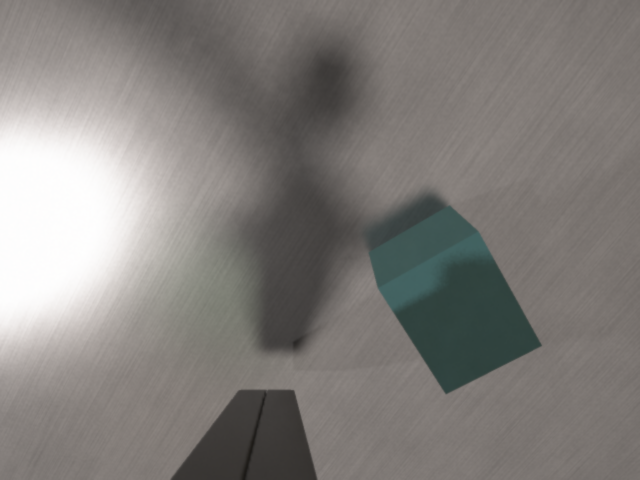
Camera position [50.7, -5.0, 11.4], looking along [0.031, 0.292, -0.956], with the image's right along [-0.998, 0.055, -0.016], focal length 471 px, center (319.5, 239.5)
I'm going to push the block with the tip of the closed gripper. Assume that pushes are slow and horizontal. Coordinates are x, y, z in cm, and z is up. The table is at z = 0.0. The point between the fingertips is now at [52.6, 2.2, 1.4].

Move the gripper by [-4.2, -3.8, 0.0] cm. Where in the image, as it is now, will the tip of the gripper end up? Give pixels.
[441, 248]

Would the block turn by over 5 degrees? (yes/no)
yes
